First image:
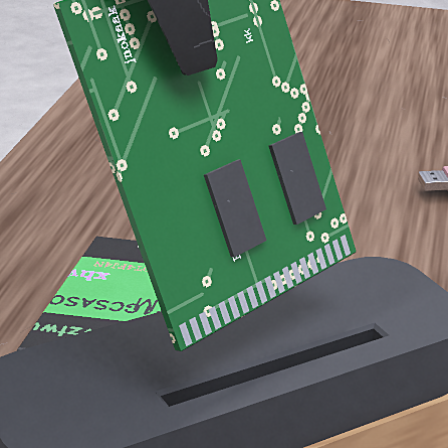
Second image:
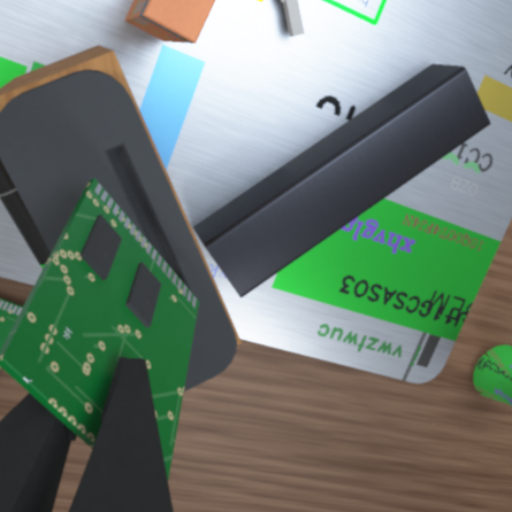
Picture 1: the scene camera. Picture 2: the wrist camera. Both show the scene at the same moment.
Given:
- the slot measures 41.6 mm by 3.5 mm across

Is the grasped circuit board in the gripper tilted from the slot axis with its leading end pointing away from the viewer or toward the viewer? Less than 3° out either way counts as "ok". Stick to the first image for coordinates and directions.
Toward
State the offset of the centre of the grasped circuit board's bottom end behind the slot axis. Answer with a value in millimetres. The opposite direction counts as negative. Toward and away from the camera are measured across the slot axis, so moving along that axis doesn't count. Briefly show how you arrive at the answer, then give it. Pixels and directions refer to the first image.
The first image: leading end at (271, 298), slot at (277, 362)
The second image: leading end at (147, 244), slot at (150, 226)
Let g be the gap along the axis, d the offset away from the first image's camera, and s the offset to the right in the first image
s ≈ -1.3 mm
In the first image it looks 10.5 mm out along the axis: 0.82 g + 0.57 d = 10.5
In the second image it looks -2.3 mm across the axis (right is positive): -0.89 d + 0.46 s = -2.3
Solving: g = 11.5 mm, d = 1.9 mm
Final answer: 1.9
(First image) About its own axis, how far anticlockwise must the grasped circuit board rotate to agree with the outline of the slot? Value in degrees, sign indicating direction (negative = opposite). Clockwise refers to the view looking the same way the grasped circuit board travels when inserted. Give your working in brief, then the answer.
Across its leading end, its midline runs from (179, 351) to (353, 252)
Matched to the slot, that would run from (165, 348) to (367, 253)
So it's rolled about 13° anticlockwise
Final answer: -13
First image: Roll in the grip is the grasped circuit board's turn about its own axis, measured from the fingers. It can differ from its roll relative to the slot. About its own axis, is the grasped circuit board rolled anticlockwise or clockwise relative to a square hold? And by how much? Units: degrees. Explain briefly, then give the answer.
Across its leading end, its midline runs from (179, 351) to (353, 252)
Square in the fingers, that would run from (157, 339) to (381, 259)
So it's rolled about 32° anticlockwise
Final answer: Anticlockwise, 32°
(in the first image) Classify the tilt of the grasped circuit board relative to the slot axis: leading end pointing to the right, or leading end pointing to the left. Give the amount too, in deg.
Right, 19°
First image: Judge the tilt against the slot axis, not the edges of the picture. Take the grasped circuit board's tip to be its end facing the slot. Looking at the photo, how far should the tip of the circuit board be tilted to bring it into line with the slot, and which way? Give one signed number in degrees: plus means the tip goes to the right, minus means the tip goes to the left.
-19°
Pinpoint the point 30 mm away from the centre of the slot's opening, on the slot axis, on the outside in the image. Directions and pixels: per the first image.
(282, 205)
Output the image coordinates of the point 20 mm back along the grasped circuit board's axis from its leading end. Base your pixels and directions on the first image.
(235, 187)
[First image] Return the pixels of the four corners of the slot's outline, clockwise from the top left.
(160, 392), (373, 325), (384, 334), (169, 403)
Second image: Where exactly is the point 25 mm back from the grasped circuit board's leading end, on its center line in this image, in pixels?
(125, 313)
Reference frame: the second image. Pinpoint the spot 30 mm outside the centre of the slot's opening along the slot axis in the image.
(166, 264)
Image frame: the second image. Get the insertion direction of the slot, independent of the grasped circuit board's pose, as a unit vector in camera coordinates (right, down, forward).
[-0.28, -0.27, 0.92]
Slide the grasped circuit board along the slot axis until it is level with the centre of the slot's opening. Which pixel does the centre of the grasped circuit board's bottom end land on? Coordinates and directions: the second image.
(142, 230)
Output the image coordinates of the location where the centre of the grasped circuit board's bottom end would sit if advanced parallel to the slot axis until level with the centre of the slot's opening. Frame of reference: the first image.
(270, 355)
